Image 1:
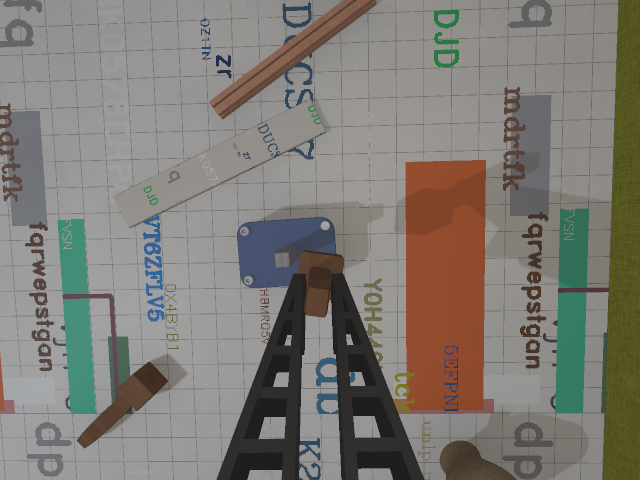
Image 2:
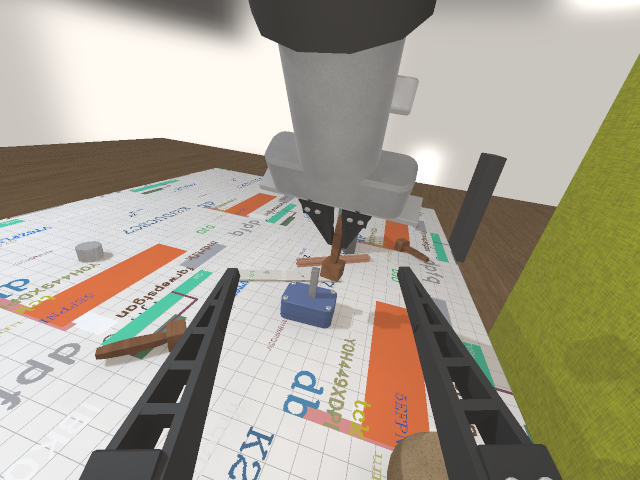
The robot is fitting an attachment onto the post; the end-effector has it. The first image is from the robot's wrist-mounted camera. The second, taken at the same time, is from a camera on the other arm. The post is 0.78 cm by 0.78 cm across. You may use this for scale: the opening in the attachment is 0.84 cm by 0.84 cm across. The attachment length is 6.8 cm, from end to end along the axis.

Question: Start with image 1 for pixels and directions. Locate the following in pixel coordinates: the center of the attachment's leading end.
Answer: (320, 272)
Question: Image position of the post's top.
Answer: (281, 260)
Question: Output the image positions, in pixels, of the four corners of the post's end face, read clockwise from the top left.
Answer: (274, 253), (288, 252), (289, 266), (275, 267)
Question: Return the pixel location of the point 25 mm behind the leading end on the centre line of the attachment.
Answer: (319, 279)
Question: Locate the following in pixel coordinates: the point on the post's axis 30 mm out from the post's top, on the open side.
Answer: (270, 269)
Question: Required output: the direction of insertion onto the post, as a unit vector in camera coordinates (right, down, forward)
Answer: [0.03, -0.06, 1.00]
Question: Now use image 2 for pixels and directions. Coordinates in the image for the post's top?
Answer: (315, 268)
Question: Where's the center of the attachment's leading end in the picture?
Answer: (331, 275)
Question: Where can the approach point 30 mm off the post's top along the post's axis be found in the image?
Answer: (319, 244)
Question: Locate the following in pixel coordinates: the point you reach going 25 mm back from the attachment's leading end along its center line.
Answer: (335, 254)
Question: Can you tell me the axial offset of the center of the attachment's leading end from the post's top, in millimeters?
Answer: 1.2
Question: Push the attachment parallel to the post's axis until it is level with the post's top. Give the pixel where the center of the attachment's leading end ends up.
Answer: (331, 276)
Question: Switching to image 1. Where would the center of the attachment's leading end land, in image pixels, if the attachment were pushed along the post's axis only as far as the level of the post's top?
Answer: (320, 271)
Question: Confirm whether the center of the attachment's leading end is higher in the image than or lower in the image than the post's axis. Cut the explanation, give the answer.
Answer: lower
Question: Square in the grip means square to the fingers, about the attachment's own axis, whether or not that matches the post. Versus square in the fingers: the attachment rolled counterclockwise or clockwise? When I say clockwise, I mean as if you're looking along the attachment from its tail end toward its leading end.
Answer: clockwise
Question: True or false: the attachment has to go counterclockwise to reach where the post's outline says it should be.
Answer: True.
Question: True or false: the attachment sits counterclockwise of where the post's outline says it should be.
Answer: False.
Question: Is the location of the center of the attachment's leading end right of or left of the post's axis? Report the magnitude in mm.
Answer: 19.1 mm right
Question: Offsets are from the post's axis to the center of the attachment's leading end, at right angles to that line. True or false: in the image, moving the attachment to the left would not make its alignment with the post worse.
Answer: True
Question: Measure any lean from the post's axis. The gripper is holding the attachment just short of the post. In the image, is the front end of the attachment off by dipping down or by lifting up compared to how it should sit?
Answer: down
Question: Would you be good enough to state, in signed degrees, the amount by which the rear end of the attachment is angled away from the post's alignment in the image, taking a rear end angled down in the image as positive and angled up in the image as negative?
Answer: -2°
